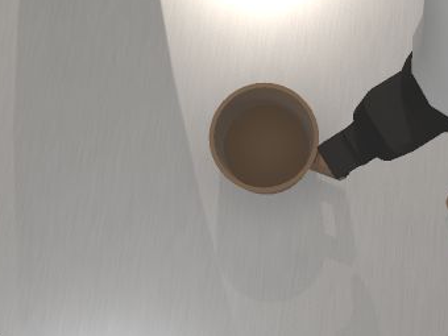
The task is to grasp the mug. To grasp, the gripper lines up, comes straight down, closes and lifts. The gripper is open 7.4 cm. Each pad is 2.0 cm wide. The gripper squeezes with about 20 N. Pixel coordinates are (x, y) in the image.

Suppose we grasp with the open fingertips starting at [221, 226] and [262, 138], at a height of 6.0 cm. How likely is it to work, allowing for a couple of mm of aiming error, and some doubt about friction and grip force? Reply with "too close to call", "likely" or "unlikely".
likely
